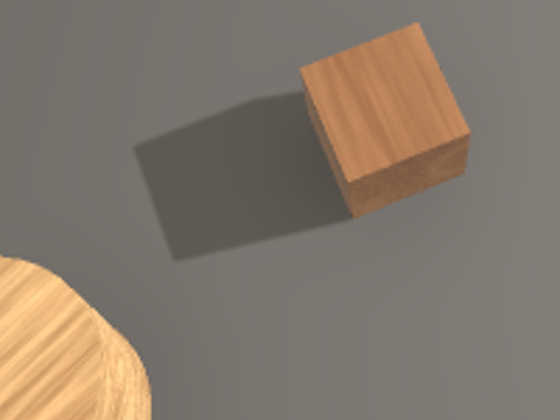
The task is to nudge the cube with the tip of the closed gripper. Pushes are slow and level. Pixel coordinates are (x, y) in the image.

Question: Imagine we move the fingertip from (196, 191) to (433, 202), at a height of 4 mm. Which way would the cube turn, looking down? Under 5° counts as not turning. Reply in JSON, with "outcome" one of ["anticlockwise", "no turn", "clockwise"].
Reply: {"outcome": "anticlockwise"}
